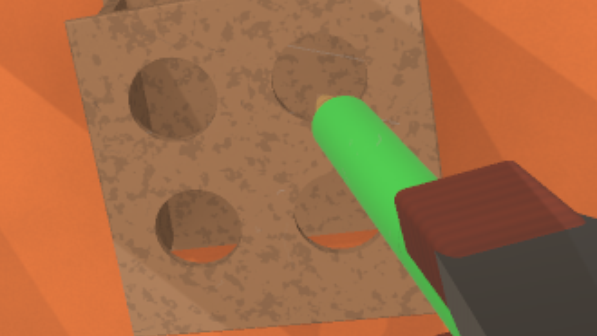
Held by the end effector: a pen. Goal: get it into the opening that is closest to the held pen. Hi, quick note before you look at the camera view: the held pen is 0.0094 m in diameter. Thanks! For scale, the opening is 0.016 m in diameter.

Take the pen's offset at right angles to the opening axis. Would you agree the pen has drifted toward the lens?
No
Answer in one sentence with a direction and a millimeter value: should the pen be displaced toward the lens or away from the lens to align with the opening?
It should be displaced 2 mm toward the lens.
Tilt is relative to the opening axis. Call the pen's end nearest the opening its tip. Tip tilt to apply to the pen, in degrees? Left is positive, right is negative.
-11°
